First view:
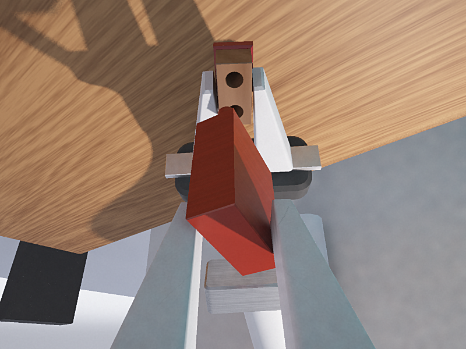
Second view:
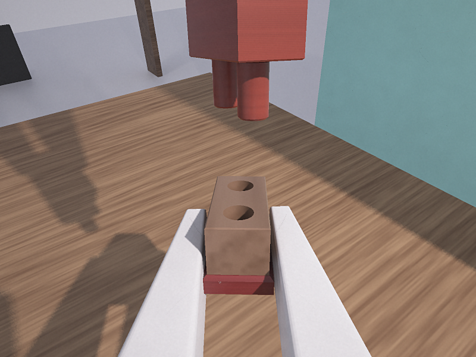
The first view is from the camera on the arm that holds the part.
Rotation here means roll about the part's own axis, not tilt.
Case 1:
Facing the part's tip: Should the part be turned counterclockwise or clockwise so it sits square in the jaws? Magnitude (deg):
Counterclockwise, 24.8°
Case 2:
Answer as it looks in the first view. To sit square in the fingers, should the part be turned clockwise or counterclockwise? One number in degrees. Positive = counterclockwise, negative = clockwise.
-24.8
